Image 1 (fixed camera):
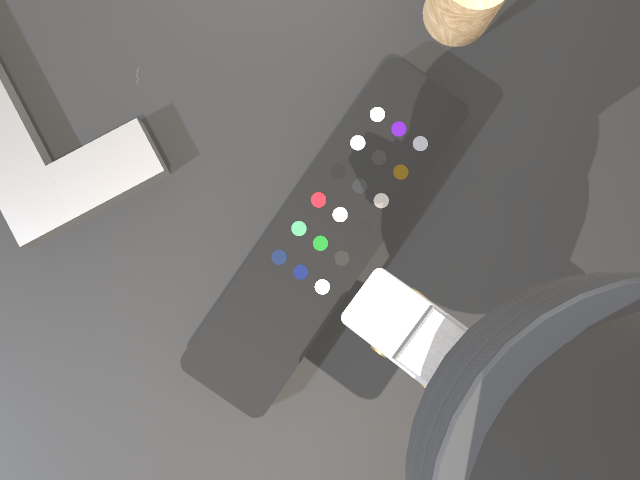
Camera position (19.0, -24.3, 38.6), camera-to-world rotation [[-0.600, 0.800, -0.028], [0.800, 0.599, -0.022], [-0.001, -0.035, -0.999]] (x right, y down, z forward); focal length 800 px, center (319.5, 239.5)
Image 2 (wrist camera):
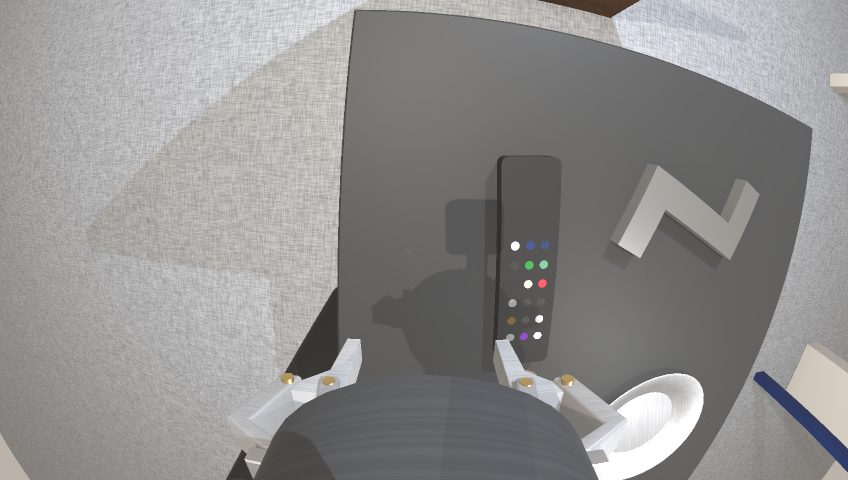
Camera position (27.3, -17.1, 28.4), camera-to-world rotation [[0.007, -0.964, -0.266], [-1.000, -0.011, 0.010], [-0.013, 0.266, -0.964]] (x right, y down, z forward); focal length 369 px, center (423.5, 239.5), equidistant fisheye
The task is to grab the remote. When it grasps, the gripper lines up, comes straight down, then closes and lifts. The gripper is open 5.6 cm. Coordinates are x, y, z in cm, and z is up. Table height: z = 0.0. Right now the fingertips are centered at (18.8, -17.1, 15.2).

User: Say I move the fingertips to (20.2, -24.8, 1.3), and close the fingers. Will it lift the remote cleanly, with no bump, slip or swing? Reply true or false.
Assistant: true
